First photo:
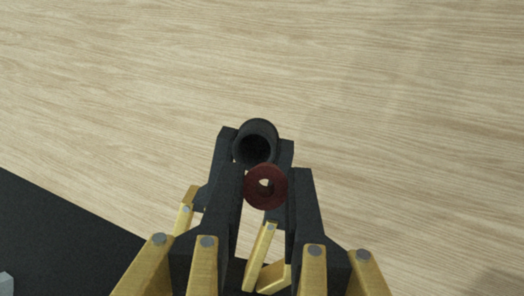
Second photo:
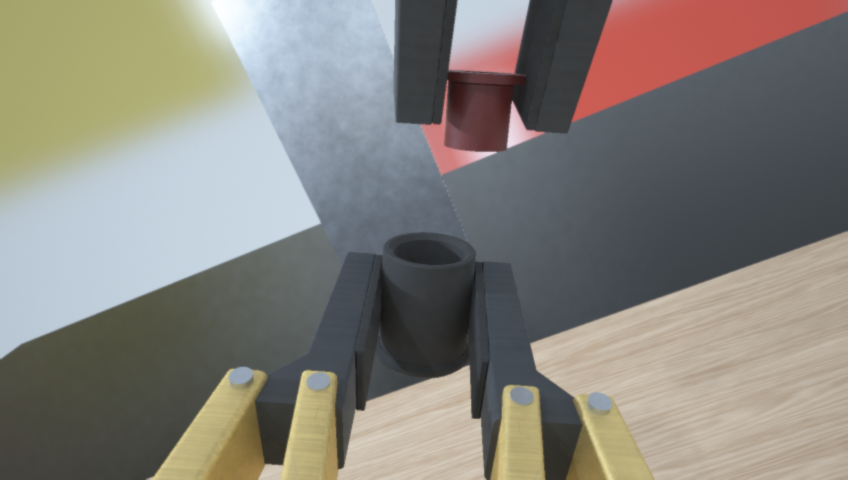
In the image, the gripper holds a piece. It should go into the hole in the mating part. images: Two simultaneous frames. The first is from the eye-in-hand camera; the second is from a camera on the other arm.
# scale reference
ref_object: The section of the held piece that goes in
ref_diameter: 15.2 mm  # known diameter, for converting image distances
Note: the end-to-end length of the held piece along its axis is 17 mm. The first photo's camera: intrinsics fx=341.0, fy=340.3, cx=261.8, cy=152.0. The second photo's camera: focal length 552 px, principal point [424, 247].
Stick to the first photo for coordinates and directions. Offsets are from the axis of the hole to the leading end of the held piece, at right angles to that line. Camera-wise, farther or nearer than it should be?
Farther
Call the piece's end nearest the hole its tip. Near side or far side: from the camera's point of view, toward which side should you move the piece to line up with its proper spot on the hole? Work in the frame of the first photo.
Near side
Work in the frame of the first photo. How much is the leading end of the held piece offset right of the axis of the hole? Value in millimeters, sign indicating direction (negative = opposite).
+9
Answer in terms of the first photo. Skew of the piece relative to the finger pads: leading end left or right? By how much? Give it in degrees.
1° right
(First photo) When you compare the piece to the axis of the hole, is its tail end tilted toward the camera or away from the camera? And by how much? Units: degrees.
3° toward
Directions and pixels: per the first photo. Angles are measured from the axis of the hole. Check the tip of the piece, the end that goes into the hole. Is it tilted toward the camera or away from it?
Away from it
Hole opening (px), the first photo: [253, 151]
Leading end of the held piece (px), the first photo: [266, 177]
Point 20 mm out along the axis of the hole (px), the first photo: [250, 161]
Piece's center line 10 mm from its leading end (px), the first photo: [265, 183]
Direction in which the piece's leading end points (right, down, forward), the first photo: [0.05, -0.21, 0.98]
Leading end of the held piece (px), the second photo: [475, 146]
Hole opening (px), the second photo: [429, 248]
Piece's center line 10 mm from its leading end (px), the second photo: [478, 104]
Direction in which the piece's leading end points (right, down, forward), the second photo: [-0.05, 0.94, 0.33]
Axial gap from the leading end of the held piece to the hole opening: 29 mm
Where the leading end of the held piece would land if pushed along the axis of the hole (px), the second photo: [464, 255]
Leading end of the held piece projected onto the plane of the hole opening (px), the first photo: [268, 160]
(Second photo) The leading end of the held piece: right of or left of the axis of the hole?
Right
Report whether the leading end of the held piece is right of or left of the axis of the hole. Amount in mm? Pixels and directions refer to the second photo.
9 mm right
